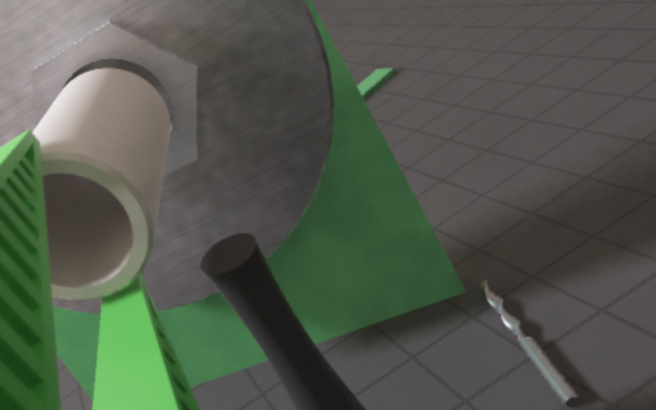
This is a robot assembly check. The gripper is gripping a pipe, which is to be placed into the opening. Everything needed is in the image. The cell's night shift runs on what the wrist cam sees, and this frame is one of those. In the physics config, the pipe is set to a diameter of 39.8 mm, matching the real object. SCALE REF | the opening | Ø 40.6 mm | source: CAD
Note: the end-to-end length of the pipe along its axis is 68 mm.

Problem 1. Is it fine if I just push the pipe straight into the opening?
Yes. It's lined up and straight, so guide it straight in.
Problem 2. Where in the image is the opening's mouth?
(114, 115)
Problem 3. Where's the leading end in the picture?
(110, 125)
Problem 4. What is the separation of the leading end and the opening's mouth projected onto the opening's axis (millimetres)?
9
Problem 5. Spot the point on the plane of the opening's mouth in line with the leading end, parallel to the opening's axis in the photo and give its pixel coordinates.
(114, 116)
